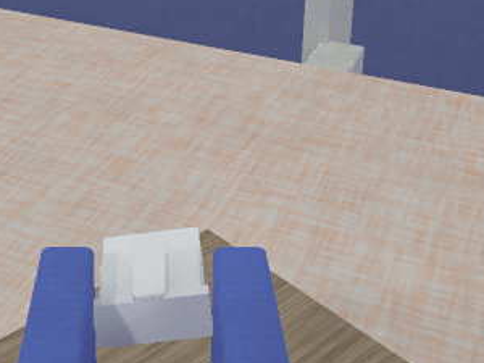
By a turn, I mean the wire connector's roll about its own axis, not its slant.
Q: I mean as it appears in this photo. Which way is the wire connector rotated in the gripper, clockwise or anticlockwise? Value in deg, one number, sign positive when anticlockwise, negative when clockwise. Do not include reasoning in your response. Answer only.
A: 8

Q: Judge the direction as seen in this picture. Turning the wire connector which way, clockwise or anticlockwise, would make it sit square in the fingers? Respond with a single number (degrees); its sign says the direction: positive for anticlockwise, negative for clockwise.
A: -8
